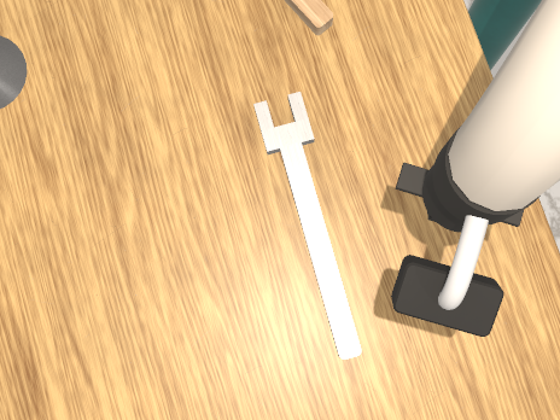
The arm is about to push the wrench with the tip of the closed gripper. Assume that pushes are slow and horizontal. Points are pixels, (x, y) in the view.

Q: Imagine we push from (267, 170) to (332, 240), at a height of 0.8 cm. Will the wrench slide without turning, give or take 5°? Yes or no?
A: Yes
